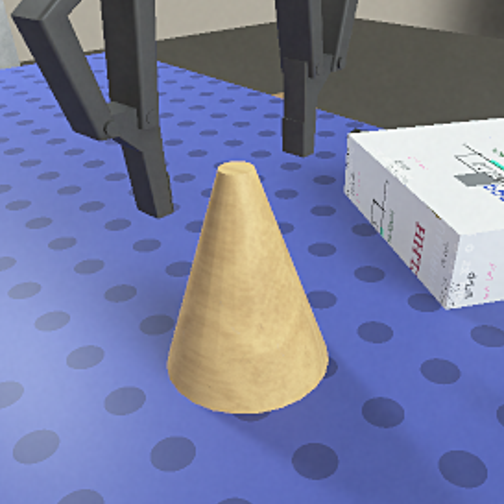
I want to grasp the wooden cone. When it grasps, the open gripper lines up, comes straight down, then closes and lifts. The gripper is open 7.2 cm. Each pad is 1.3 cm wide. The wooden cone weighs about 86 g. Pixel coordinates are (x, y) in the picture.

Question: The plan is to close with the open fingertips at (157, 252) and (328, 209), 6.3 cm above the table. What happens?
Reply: It's held firmly, and lifts cleanly.
